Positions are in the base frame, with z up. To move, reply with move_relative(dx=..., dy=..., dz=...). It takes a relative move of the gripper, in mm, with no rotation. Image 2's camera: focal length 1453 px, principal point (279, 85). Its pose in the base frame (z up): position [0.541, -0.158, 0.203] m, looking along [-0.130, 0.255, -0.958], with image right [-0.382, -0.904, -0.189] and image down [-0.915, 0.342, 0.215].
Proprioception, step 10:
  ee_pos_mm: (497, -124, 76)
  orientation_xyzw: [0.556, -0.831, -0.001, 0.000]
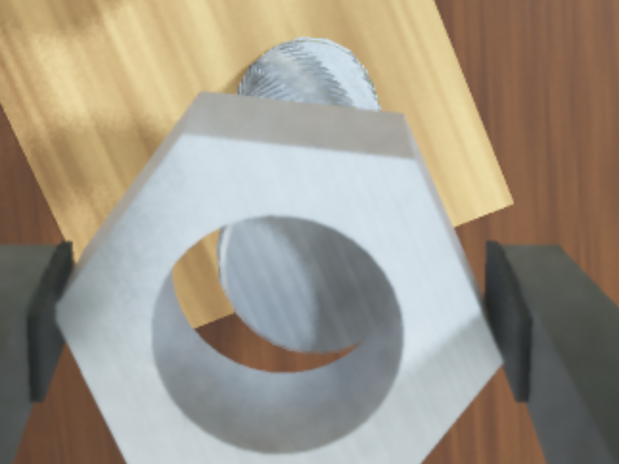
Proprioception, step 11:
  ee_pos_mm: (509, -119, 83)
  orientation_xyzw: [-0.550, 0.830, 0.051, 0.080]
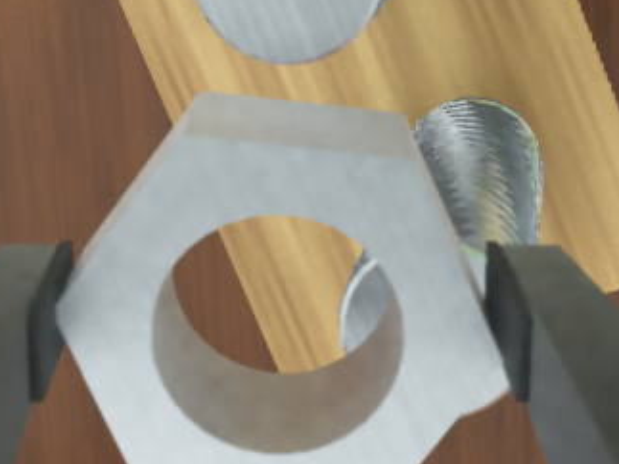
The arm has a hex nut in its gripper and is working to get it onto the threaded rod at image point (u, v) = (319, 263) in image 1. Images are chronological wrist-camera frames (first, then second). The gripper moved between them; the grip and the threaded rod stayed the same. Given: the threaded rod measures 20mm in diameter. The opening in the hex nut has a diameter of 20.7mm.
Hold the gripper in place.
move_relative(dx=0, dy=0, dz=0)
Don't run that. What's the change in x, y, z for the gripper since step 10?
(12, 5, 7)
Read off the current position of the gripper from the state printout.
(509, -119, 83)
